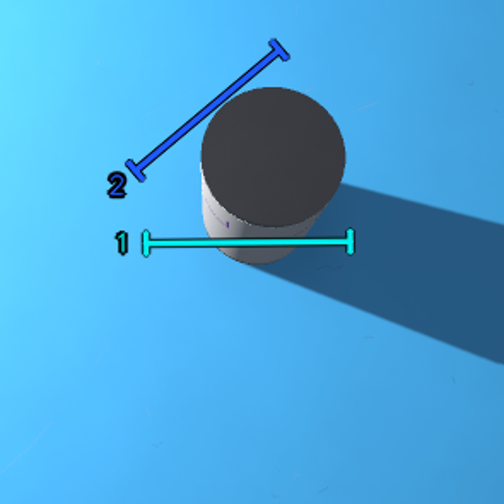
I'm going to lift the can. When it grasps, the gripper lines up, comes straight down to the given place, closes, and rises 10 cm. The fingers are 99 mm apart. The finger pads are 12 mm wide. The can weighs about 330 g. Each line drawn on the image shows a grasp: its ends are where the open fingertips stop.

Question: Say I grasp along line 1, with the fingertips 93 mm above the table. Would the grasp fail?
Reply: Yes
